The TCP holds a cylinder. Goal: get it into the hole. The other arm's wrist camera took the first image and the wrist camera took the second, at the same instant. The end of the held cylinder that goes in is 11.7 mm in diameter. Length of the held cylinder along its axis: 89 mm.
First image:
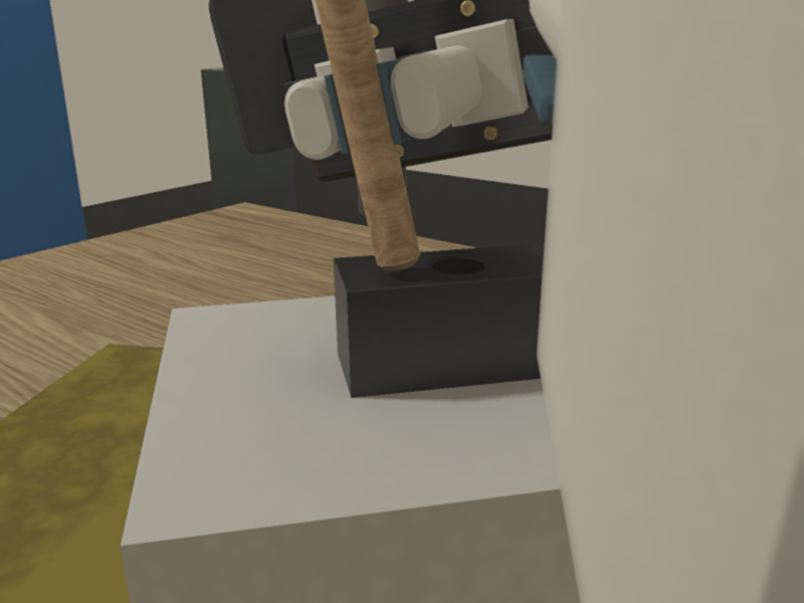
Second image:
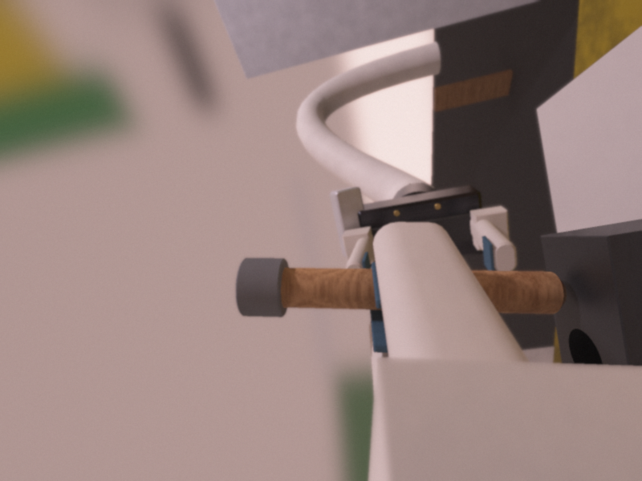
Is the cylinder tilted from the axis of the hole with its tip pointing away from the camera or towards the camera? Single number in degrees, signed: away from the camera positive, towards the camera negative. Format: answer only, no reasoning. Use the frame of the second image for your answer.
+8
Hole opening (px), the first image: (458, 266)
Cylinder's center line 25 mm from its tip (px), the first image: (379, 174)
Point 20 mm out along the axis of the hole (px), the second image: (505, 365)
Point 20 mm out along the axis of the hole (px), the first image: (459, 194)
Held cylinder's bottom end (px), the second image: (557, 292)
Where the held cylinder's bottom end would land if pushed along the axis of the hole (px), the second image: (566, 291)
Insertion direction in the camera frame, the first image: [0.01, 0.94, 0.34]
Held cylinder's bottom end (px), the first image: (400, 266)
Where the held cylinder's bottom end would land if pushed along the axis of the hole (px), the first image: (400, 274)
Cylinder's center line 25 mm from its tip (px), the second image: (465, 290)
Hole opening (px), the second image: (584, 356)
